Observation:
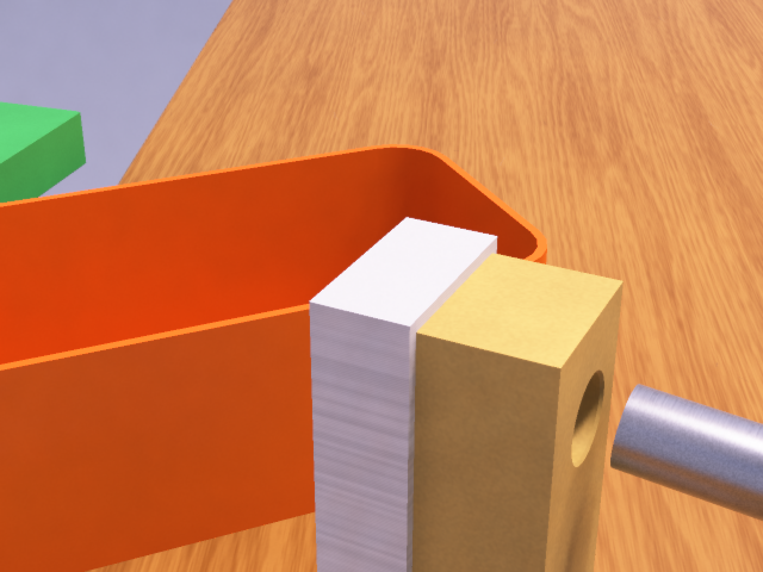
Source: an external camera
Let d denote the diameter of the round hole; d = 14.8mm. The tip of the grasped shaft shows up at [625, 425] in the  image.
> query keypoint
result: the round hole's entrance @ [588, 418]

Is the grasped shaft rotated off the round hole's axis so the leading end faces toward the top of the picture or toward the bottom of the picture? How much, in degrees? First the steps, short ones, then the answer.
Leading end at [625, 425]
20 mm back along its center line: [748, 467]
If it were straight, that would be at [751, 458]
The difference has a component of 9.3 px toward the bottom of the picture
At about 6.46 px/mm, that's 9.3 / 6.46 = 1.4 mm
Its rear end leans asin(1.4 / 20) = 4° that way, so its leading end points toward the top of the picture
Answer: 4° up
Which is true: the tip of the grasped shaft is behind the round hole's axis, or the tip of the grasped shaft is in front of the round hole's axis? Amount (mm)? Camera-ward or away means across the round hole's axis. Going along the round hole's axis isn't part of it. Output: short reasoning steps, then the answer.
Leading end at [625, 425], round hole at [588, 418]
Gap along the axis ≈ 5.0 mm
Pushed straight in, it lands at [596, 418]
Its miss has a component of 7.4 px away from the viewer
Scale that way ≈ 1.39 px/mm
Offset = 7.4 / 1.39 = 5.3 mm
Answer: 5.3 mm behind
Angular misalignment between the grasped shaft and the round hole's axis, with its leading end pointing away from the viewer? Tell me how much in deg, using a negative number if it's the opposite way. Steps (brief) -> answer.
Leading end at [625, 425]
20 mm back along its center line: [748, 467]
If it were straight, that would be at [751, 458]
The difference has a component of 0.5 px away from the viewer
At about 0.67 px/mm, that's 0.5 / 0.67 = 0.7 mm
Its rear end leans asin(0.7 / 20) = 2° that way, so its leading end points toward the viewer
Answer: -2
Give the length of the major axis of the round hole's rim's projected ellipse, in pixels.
93
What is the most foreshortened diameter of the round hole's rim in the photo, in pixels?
21
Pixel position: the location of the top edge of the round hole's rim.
[599, 373]
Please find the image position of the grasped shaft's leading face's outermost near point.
[618, 424]
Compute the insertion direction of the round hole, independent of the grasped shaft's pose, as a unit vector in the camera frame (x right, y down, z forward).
[-0.90, -0.21, 0.39]
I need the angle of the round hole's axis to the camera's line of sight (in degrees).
77
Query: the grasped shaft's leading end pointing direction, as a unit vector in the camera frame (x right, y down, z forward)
[-0.89, -0.29, 0.36]
